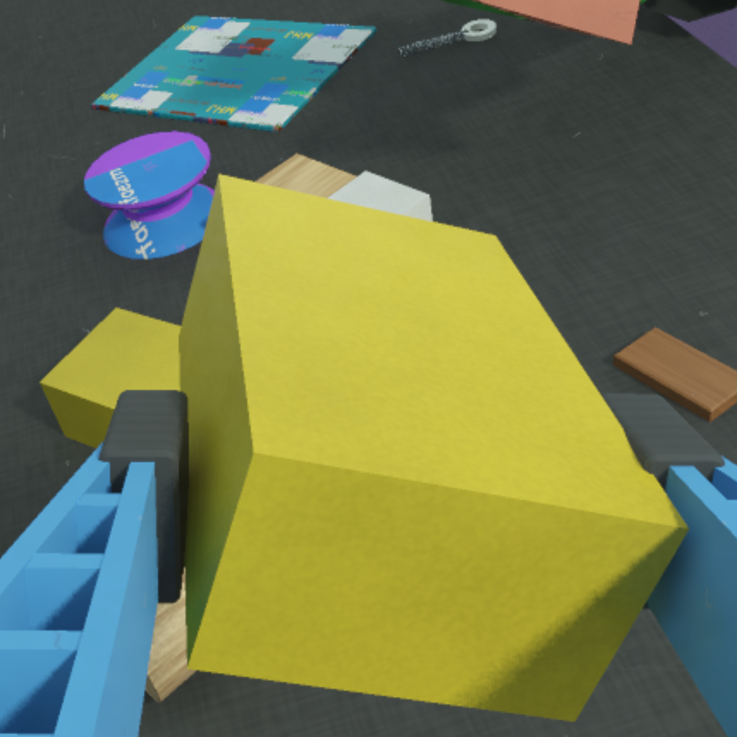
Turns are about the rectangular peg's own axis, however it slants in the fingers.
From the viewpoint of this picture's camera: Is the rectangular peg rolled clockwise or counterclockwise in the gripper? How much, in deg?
14 degrees clockwise

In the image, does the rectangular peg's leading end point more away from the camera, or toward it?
Away

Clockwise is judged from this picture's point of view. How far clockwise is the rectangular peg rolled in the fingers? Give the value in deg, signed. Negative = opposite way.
14

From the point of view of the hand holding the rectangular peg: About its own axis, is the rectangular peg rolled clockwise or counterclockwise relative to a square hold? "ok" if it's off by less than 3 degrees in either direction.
Clockwise

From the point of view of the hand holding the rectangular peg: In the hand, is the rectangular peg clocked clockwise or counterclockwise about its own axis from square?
Clockwise
